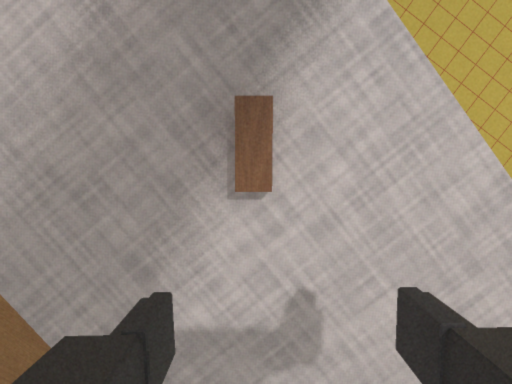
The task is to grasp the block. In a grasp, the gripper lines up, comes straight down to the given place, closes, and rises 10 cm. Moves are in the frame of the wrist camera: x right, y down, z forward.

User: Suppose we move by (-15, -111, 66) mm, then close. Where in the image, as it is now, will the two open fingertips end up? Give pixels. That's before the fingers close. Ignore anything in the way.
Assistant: (183, 97) and (316, 95)

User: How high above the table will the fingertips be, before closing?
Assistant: 3 mm

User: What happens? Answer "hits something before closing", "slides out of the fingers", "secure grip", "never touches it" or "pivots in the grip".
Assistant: secure grip

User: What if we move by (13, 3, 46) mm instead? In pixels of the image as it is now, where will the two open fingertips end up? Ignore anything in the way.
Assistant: (223, 287) and (374, 284)

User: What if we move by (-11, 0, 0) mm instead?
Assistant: (145, 323) and (367, 318)

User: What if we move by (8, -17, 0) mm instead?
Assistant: (196, 278) and (417, 273)

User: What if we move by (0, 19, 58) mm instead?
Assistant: (204, 305) and (343, 302)

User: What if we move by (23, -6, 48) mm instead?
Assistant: (241, 268) and (389, 265)

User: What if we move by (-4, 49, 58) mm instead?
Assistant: (197, 356) and (337, 353)

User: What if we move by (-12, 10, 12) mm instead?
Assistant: (156, 333) and (353, 329)
